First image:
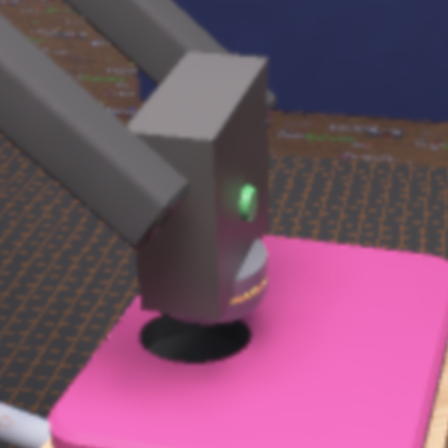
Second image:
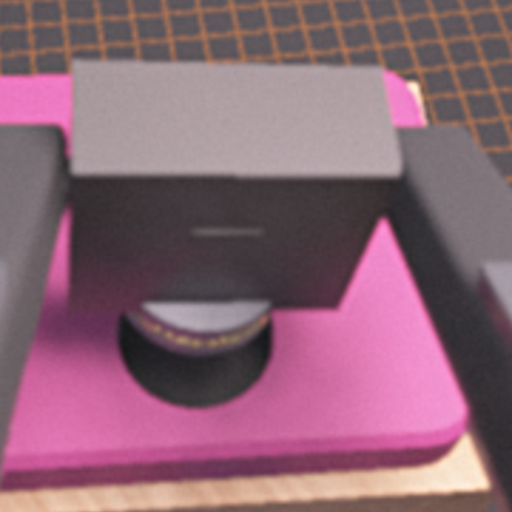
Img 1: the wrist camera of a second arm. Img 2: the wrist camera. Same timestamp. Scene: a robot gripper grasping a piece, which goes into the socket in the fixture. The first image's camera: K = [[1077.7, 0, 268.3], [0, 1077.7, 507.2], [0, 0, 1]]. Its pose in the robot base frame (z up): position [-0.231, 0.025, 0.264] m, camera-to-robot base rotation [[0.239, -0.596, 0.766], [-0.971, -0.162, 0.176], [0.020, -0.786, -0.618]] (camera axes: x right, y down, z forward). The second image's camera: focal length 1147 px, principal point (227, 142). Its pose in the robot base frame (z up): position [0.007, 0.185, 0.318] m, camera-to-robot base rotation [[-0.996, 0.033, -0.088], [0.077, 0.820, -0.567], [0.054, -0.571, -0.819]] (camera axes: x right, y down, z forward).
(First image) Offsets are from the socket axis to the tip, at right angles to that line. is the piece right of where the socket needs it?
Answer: yes

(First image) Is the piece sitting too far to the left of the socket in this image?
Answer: No

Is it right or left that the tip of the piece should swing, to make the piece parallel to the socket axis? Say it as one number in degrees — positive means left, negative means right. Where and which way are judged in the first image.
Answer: 2

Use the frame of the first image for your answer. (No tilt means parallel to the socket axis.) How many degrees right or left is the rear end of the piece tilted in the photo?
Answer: 2° left.

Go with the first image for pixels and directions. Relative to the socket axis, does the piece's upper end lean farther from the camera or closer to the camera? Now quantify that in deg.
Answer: Closer, 4°

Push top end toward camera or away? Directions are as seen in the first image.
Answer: away

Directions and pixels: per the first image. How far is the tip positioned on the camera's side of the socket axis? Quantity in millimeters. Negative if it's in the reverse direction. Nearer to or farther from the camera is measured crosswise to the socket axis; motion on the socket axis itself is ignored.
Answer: 1.2

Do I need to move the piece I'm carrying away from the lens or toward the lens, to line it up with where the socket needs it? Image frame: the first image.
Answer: I need to move it away from the lens.
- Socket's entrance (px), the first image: (195, 335)
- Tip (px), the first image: (210, 293)
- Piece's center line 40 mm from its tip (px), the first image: (201, 132)
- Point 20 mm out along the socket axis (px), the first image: (193, 260)
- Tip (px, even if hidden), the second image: (196, 282)
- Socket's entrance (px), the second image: (195, 333)
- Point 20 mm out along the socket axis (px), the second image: (199, 280)
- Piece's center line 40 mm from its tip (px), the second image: (227, 152)
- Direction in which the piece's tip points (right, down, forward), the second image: [-0.13, 0.56, 0.82]
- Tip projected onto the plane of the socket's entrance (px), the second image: (194, 313)
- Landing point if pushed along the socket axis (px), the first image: (210, 337)

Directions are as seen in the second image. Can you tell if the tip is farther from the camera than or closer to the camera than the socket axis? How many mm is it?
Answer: Farther, 3.9 mm

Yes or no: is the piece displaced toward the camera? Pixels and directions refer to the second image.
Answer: No

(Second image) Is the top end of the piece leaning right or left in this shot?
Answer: Right.

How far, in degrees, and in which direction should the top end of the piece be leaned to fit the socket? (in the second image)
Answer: 5° to the left
